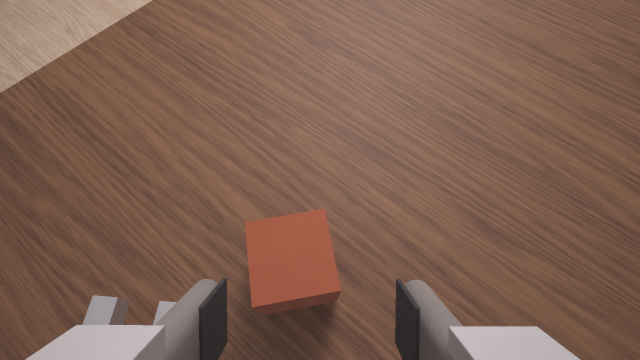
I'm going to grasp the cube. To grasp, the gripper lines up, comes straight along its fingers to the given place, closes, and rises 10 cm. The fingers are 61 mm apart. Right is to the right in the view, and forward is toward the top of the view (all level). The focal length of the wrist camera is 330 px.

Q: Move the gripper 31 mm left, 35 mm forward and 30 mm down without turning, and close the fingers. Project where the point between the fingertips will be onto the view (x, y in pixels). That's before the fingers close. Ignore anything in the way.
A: [250, 239]

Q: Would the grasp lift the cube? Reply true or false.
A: false

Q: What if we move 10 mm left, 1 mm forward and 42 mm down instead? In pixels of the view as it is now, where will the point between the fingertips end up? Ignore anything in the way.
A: [291, 316]

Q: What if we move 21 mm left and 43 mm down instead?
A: [269, 318]

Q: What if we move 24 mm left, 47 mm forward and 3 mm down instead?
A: [257, 195]

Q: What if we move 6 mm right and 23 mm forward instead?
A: [327, 246]

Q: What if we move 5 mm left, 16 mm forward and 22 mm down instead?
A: [302, 277]

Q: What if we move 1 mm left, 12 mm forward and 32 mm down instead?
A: [311, 289]

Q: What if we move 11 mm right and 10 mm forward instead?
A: [340, 281]

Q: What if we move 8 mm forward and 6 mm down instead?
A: [311, 289]
